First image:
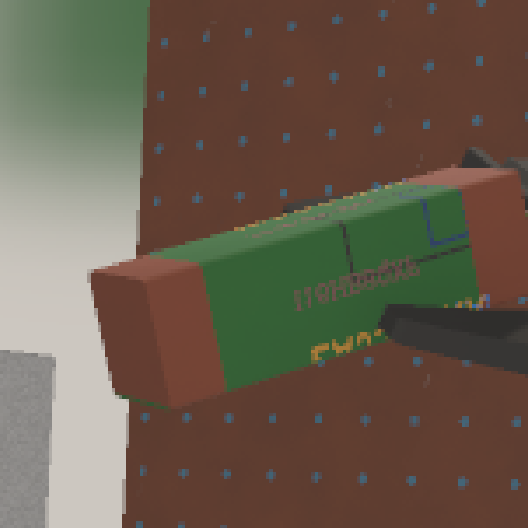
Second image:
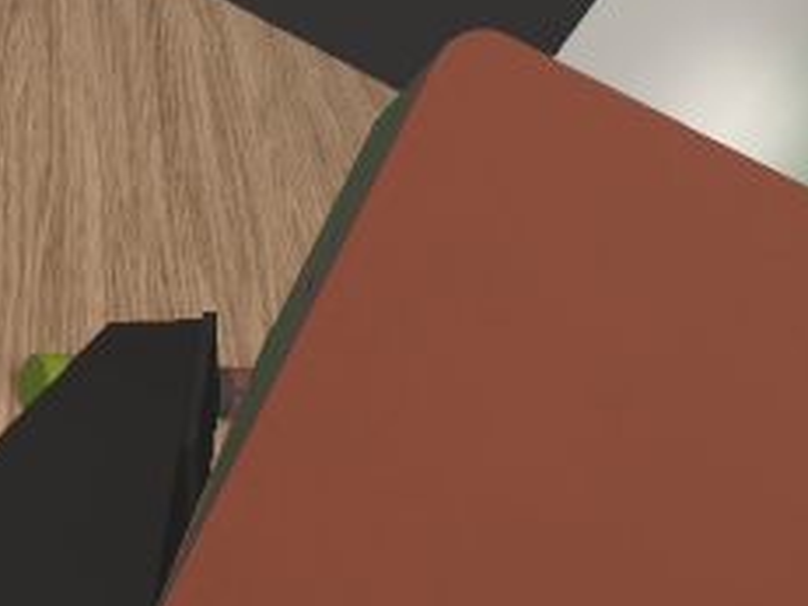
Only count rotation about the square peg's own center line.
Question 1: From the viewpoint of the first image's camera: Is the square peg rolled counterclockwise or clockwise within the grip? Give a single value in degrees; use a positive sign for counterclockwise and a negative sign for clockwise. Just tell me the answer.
29
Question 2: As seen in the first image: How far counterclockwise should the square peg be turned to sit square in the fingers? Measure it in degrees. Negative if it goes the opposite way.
-29
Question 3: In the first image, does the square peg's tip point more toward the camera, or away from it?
Toward
